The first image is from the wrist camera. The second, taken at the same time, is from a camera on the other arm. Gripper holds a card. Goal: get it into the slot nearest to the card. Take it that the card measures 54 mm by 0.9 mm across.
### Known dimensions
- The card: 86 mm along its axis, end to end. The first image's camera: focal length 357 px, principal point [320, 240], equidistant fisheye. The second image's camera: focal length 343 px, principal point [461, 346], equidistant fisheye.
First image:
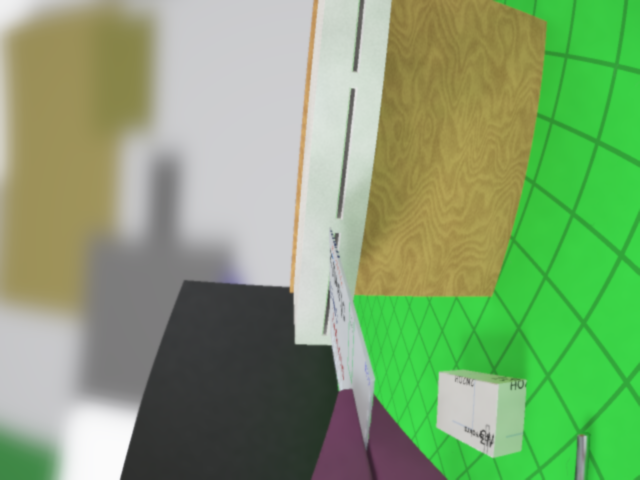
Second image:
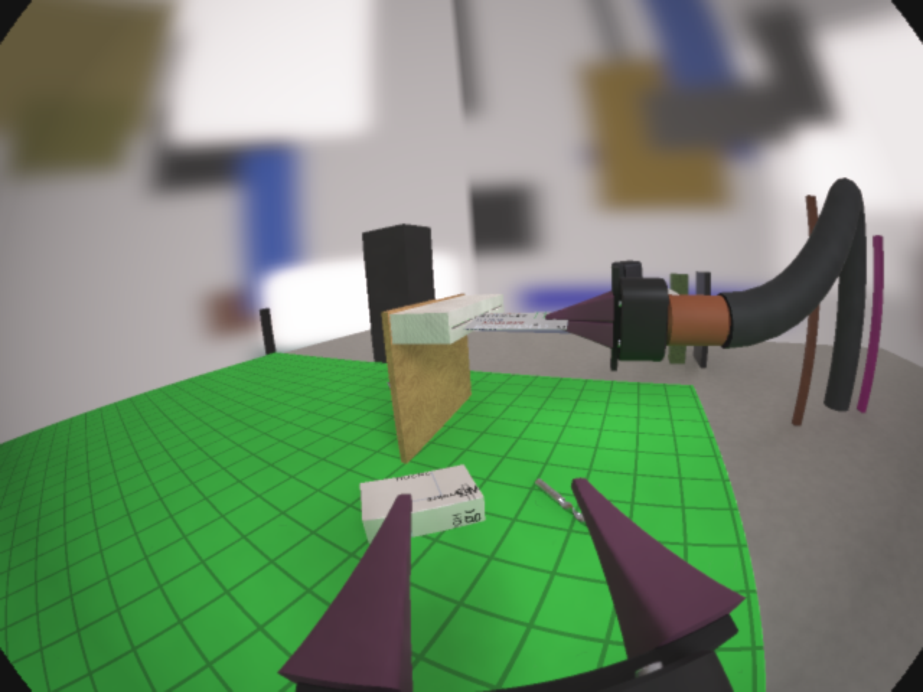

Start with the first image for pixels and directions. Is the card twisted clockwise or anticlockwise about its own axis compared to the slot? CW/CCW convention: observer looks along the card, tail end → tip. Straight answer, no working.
Anticlockwise

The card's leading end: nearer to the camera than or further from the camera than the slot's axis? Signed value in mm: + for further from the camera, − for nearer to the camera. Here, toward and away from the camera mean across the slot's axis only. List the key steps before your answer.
The first image: tip at [330, 284], slot at [330, 288]
The second image: tip at [472, 321], slot at [463, 323]
Let g be the gap along the axis, d the offset away from the first image's camera, and s the offset to the right in the first image
s ≈ 0.4 mm
In the first image it looks -1.8 mm out along the axis: 0.52 g + 0.86 d = -1.8
In the second image it looks 8.1 mm out along the axis: 0.94 g - 0.31 d + 0.14 s = 8.1
Solving: g = 6.6 mm, d = -6.1 mm
Answer: -6.1
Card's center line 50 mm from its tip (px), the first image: [346, 360]
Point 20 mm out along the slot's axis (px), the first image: [335, 312]
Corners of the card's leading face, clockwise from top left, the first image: [329, 230], [331, 230], [331, 330], [330, 330]
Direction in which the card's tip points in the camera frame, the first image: [-0.08, -0.39, 0.92]
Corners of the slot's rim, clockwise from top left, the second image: [452, 327], [472, 318], [472, 320], [452, 329]
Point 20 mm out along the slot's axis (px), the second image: [484, 323]
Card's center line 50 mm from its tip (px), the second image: [526, 320]
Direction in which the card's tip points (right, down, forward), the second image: [-0.94, -0.01, 0.35]
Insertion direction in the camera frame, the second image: [-0.94, -0.01, 0.35]
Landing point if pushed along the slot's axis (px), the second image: [465, 321]
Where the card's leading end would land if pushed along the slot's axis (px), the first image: [329, 277]
